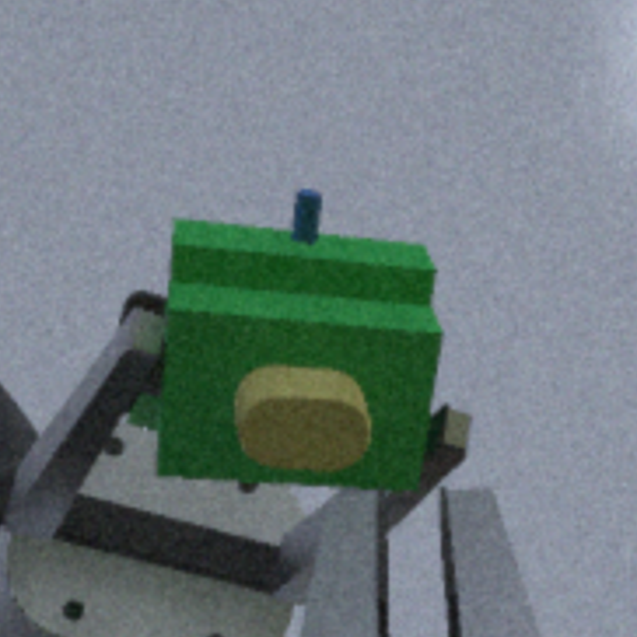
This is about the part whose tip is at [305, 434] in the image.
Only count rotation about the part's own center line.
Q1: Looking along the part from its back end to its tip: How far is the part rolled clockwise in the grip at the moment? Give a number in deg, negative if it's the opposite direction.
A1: 14
